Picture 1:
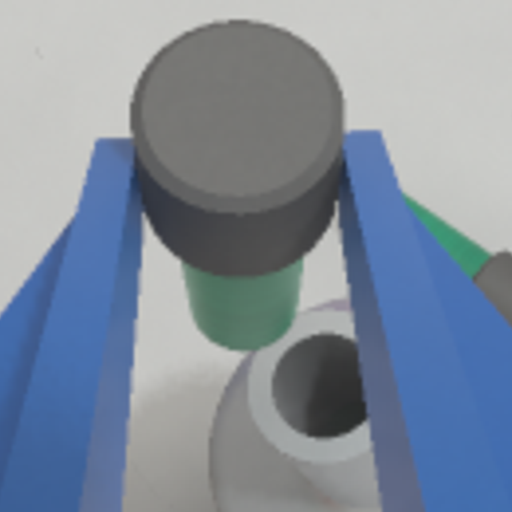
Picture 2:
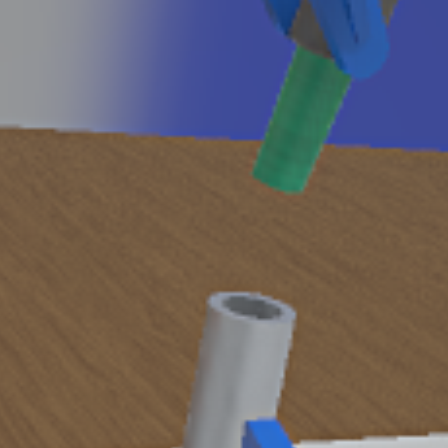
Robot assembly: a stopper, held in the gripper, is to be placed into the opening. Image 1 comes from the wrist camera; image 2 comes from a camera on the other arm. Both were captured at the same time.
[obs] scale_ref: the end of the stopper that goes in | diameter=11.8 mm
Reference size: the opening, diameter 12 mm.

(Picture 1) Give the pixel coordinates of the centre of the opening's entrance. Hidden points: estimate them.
(325, 385)
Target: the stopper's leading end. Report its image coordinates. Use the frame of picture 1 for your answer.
(243, 300)
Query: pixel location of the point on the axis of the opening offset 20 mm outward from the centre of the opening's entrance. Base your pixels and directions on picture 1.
(299, 348)
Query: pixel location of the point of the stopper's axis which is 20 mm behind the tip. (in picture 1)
(241, 223)
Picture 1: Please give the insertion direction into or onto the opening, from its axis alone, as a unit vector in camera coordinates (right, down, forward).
[0.15, 0.46, 0.87]
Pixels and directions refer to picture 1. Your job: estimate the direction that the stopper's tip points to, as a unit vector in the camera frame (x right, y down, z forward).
[-0.01, 0.56, 0.83]
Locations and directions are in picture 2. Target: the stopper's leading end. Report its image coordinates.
(277, 181)
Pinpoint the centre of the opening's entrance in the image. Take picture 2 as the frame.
(252, 307)
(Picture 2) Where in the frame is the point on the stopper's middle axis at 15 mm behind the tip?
(305, 111)
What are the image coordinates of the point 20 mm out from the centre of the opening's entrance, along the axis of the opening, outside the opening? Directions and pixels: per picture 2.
(270, 211)
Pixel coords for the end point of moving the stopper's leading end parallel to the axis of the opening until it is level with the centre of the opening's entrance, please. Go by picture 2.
(254, 297)
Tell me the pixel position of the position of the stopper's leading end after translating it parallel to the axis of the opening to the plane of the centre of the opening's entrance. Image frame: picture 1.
(281, 352)
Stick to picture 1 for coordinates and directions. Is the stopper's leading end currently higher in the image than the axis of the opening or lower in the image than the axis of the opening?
Higher
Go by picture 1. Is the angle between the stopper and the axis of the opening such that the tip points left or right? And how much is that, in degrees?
9° left
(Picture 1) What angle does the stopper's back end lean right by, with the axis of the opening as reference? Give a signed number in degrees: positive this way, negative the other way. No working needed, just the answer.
9
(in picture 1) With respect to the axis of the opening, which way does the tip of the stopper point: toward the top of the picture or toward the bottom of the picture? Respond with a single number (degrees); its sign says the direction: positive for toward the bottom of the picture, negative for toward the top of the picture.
6
